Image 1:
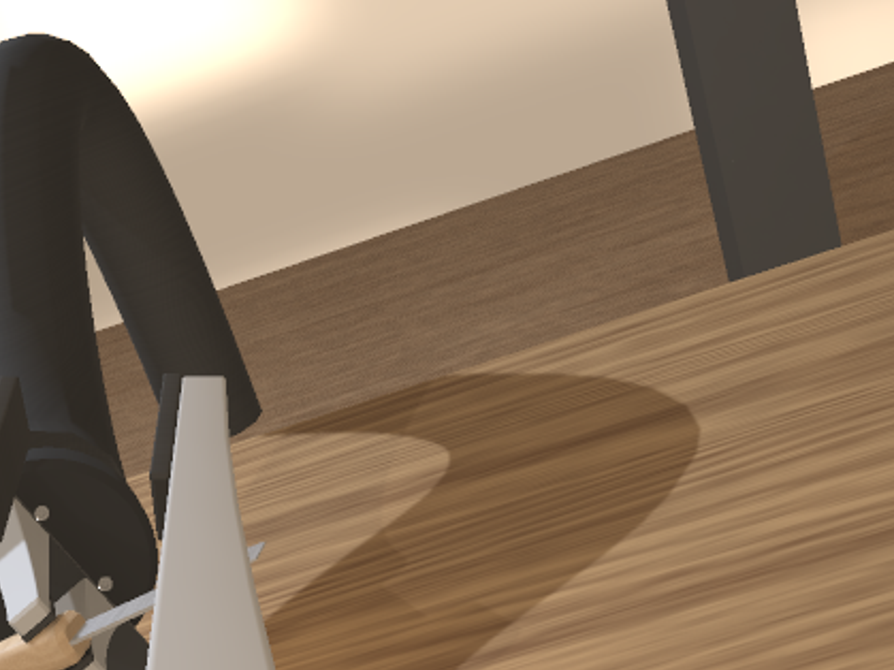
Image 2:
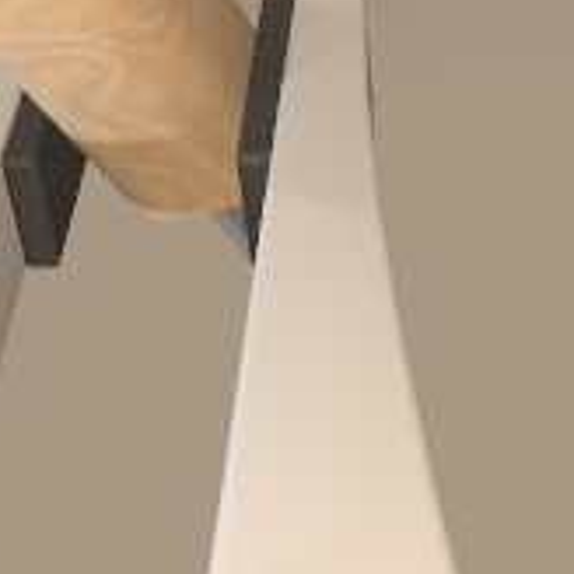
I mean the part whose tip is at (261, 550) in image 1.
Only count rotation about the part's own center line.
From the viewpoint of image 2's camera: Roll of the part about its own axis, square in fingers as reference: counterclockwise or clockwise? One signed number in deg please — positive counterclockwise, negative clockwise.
+8
